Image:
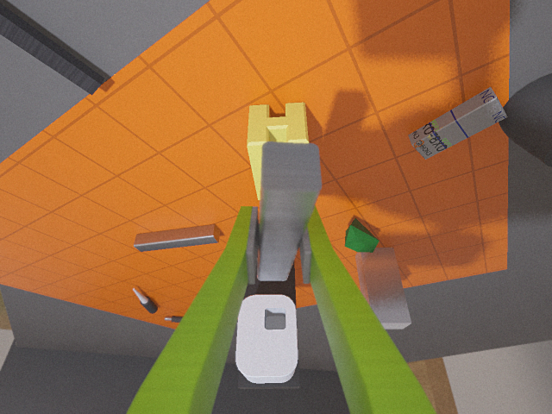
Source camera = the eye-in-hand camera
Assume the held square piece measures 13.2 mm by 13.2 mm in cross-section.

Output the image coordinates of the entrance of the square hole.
[275, 318]
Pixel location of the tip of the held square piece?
[272, 265]
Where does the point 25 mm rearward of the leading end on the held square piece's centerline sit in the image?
[276, 246]
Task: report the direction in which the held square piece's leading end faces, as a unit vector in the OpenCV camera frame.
[-0.07, 0.45, 0.89]
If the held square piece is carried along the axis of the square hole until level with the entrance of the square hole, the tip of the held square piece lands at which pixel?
[275, 317]
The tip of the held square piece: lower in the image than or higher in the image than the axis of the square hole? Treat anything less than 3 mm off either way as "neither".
neither
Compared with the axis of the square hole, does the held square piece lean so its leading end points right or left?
Left
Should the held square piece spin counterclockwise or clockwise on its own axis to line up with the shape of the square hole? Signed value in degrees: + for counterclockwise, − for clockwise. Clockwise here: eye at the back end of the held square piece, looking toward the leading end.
0
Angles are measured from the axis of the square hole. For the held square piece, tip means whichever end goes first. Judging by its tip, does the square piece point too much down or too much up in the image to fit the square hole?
up
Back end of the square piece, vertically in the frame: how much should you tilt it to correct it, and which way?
7°, up
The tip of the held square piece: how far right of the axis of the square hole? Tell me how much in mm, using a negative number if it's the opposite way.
0.0
